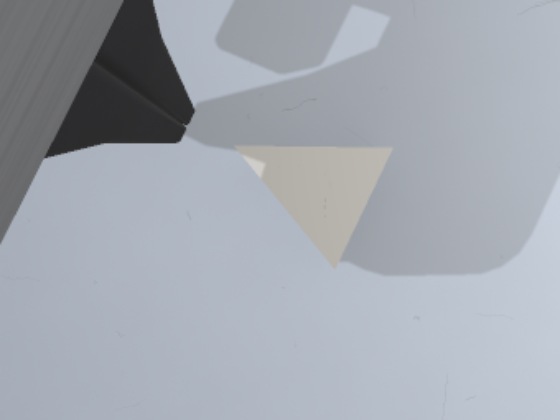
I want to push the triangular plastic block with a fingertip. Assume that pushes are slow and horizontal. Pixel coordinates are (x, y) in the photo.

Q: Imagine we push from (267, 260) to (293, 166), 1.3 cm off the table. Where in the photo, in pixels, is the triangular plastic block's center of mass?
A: (319, 189)

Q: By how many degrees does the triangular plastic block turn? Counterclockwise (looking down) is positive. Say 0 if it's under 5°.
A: -31
